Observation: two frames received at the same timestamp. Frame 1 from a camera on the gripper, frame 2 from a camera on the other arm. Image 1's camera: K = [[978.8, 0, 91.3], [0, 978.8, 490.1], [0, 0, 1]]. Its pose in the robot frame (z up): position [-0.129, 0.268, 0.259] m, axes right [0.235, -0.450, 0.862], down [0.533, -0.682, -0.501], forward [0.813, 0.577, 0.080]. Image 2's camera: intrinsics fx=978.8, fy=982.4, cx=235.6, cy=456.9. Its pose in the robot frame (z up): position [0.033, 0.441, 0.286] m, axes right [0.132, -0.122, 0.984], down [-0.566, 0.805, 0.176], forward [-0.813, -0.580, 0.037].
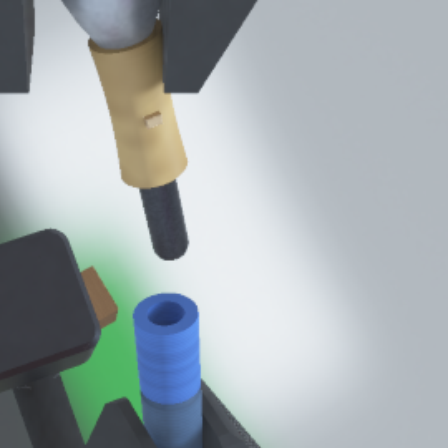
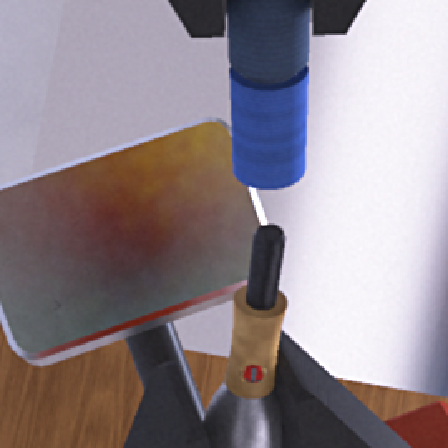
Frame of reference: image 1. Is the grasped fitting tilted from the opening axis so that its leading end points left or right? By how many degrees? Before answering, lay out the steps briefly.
Leading end at [172, 251]
20 mm back along its center line: [136, 89]
If it were straight, that would be at [163, 85]
The difference has a component of 26.9 px left
At about 10.02 px/mm, that's 26.9 / 10.02 = 2.7 mm
Its back end leans asin(2.7 / 20) = 8° that way, so its leading end points right
So: right, 8°
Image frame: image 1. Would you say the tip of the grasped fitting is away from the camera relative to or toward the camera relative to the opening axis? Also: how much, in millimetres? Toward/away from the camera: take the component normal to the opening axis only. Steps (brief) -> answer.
Image 1: leading end at [172, 251], opening at [165, 313]
Image 2: leading end at [270, 231], opening at [269, 168]
Let g be the gap along the axis, d the offset away from image 1's camera, and s the offset to the right in image 1
s ≈ 1.3 mm
In image 1 it looks 6.9 mm out along the axis: 0.77 g + 0.63 d = 6.9
In image 2 it looks 0.1 mm across the axis (right is positive): 0.36 d + 0.93 s = 0.1
Solving: g = 11.5 mm, d = -3.1 mm
So: toward, 3.1 mm
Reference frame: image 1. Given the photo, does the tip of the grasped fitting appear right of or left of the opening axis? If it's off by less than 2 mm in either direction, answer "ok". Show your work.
Leading end at [172, 251], opening at [165, 313]
Gap along the axis ≈ 11.4 mm
Pushed straight in, it lands at [176, 328]
Its miss has a component of 10.1 px right
Scale that way ≈ 8.02 px/mm
Offset = 10.1 / 8.02 = 1.3 mm
So: ok
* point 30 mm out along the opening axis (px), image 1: [151, 85]
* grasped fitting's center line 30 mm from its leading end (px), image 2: [246, 402]
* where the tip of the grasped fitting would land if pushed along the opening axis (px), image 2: [270, 151]
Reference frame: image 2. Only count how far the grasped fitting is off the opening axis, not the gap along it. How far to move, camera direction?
3.2 mm toward the camera.
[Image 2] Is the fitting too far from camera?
Yes
